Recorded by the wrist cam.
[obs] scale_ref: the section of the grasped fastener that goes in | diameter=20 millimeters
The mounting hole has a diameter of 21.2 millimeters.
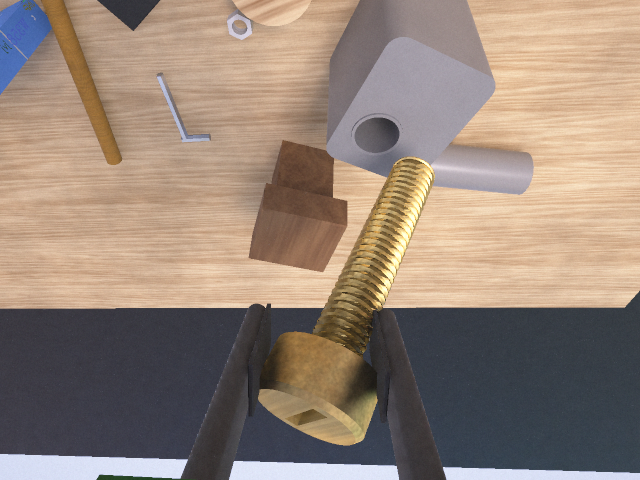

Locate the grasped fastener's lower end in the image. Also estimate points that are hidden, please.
(414, 172)

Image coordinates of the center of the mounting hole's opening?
(376, 135)

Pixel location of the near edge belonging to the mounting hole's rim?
(374, 117)

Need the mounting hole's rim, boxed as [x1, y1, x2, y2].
[354, 117, 399, 152]

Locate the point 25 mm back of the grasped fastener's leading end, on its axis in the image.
(397, 210)

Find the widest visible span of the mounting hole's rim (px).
45

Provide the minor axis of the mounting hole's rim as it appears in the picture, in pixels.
35

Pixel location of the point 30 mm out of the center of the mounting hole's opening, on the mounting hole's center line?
(379, 180)

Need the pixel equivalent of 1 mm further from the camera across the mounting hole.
1.7

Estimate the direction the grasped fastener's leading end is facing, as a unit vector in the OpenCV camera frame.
[0.41, -0.73, 0.55]

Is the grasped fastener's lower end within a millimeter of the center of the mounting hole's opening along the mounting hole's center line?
no

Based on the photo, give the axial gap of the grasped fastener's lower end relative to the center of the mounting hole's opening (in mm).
20.1

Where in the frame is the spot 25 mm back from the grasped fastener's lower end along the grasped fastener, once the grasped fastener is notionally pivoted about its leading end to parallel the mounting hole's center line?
(419, 213)

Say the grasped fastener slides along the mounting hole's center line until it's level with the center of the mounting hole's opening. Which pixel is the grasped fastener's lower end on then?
(410, 143)

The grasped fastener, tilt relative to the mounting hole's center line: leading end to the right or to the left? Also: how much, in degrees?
21 degrees right

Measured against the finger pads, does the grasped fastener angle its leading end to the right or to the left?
right

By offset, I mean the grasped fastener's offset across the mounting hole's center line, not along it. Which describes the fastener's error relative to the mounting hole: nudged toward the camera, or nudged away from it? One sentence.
It's nudged away from the camera.

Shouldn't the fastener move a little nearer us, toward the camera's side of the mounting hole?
Yes
